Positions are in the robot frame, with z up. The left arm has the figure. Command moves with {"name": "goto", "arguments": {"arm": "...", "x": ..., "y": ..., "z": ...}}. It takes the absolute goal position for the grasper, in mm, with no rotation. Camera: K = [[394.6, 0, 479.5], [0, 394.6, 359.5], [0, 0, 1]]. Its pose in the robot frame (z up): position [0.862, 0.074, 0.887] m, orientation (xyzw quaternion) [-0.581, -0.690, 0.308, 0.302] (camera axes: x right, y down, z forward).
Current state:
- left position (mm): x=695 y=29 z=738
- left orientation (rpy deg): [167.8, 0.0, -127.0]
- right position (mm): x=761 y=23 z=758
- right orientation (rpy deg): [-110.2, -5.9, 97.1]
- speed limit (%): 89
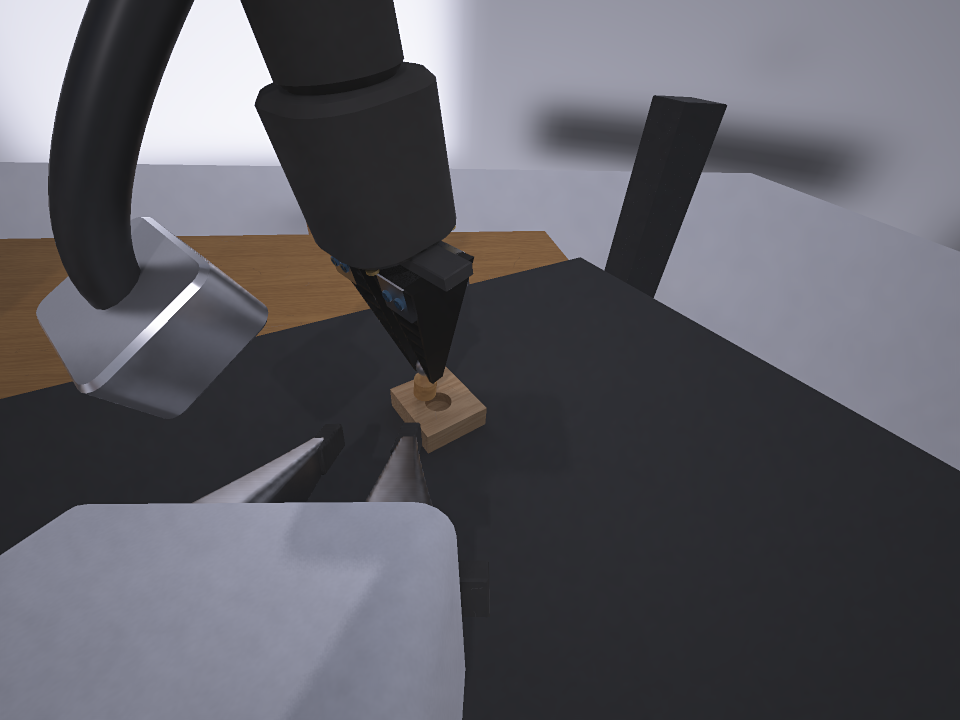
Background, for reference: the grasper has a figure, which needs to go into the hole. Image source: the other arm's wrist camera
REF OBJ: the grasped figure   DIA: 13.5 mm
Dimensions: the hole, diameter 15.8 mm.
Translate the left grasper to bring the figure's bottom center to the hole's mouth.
{"name": "goto", "arguments": {"arm": "left", "x": 700, "y": 38, "z": 737}}
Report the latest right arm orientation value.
[-110.2, -5.9, 97.1]
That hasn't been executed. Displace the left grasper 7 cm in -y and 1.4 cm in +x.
{"name": "goto", "arguments": {"arm": "left", "x": 709, "y": -41, "z": 738}}
